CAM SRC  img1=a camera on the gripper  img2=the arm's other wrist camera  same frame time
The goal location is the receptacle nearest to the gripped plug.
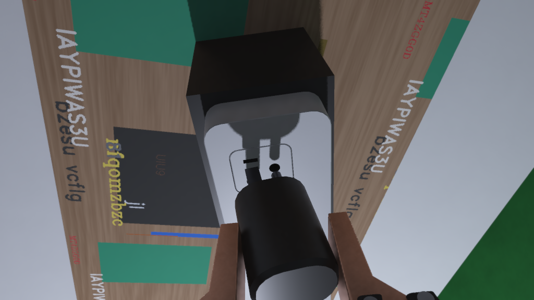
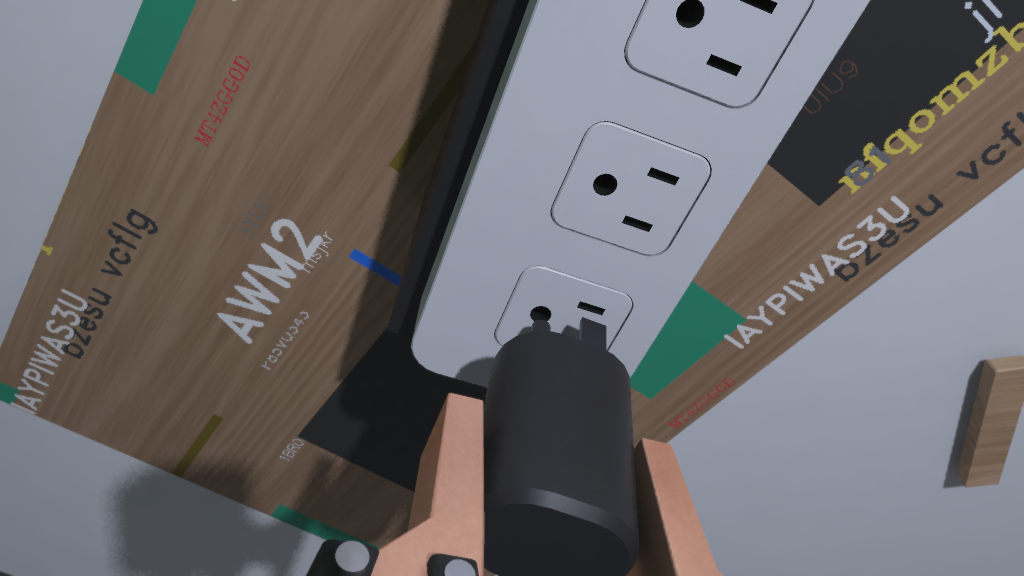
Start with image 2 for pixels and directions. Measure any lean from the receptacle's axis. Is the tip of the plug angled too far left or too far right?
Too far right
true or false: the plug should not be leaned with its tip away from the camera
true
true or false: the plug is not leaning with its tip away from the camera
false
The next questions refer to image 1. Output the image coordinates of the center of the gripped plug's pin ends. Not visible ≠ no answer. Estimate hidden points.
(263, 176)
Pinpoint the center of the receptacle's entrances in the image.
(262, 169)
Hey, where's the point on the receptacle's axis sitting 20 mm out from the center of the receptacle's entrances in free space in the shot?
(266, 197)
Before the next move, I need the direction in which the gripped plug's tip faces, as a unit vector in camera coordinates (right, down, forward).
[-0.19, -0.55, 0.81]
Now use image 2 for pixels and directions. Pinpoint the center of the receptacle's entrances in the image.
(562, 321)
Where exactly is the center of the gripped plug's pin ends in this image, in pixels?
(563, 334)
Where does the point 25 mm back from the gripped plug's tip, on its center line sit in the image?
(558, 404)
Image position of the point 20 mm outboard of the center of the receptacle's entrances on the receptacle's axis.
(565, 374)
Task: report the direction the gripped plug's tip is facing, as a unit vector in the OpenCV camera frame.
[0.11, -0.55, 0.83]
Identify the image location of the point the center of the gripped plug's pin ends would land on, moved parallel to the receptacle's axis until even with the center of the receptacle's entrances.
(562, 320)
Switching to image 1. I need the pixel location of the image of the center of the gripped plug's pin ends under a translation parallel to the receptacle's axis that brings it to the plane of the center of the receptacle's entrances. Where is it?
(262, 169)
